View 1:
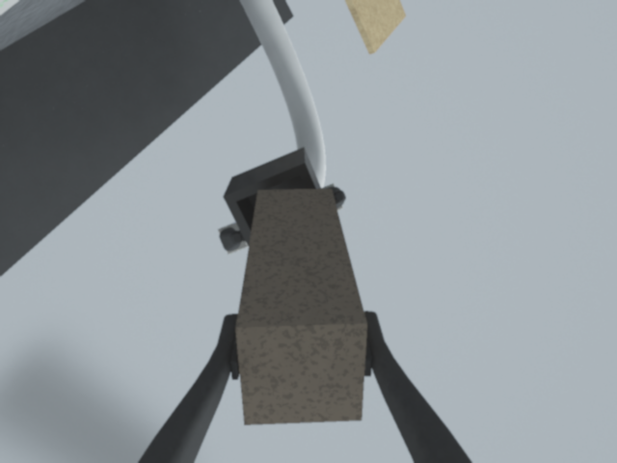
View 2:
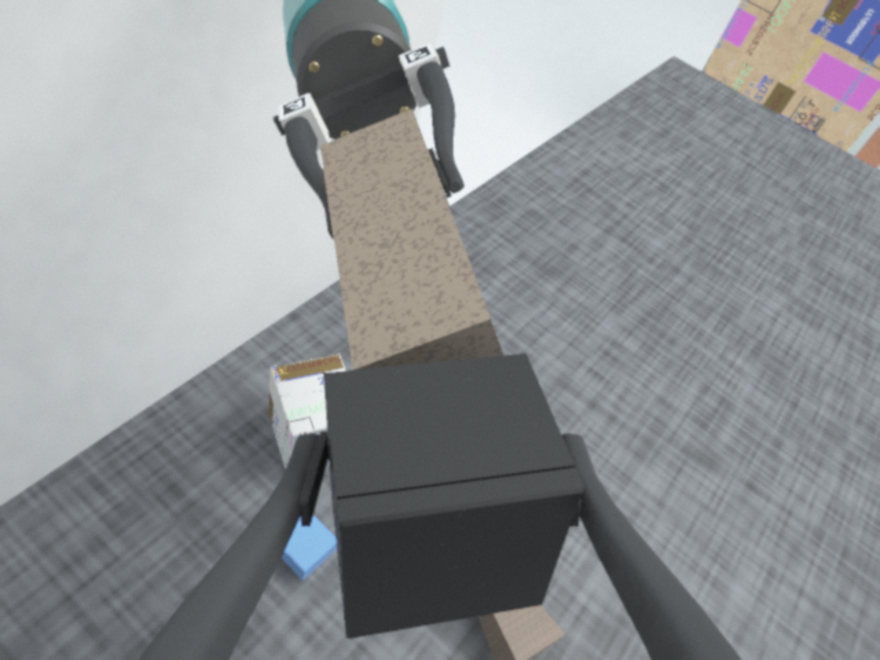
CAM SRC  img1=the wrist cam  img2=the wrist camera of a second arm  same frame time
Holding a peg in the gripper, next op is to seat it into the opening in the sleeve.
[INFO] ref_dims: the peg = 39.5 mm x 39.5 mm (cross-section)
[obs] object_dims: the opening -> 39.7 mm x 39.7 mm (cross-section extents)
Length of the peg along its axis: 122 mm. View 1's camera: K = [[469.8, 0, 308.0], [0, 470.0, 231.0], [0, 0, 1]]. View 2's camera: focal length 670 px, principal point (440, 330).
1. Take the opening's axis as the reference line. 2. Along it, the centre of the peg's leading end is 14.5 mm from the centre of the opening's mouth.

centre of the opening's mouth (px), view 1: (281, 218)
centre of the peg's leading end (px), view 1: (295, 223)
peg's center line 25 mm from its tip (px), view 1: (296, 243)
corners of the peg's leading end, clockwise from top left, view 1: (257, 190), (331, 188), (330, 254), (261, 255)
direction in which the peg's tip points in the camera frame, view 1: [-0.04, -0.42, 0.91]
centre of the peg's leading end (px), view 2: (442, 387)
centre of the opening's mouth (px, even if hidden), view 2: (422, 429)
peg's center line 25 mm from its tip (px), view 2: (426, 327)
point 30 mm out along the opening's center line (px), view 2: (404, 354)
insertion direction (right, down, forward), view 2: [0.20, 0.66, -0.72]
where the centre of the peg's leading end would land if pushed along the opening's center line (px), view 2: (453, 425)
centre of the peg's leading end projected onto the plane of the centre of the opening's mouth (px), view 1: (295, 213)
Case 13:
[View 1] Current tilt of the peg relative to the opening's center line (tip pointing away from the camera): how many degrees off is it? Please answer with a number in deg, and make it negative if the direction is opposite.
-2
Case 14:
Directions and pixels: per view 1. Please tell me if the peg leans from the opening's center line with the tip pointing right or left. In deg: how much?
1° left
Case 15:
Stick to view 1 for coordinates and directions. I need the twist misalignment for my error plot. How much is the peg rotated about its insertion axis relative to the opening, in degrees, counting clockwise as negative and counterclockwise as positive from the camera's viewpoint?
-22°
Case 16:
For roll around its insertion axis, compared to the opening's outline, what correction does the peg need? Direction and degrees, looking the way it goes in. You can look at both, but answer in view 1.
Counterclockwise 22°
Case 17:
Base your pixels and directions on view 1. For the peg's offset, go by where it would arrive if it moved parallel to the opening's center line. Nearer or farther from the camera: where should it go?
farther
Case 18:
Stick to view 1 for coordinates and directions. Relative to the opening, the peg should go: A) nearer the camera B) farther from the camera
B
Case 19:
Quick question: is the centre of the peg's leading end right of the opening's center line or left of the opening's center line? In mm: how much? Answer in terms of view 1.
8.0 mm right
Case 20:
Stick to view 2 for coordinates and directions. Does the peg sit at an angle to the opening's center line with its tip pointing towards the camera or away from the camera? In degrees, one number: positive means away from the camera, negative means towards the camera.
2
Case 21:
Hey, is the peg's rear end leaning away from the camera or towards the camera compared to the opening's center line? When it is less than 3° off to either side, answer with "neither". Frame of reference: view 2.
neither
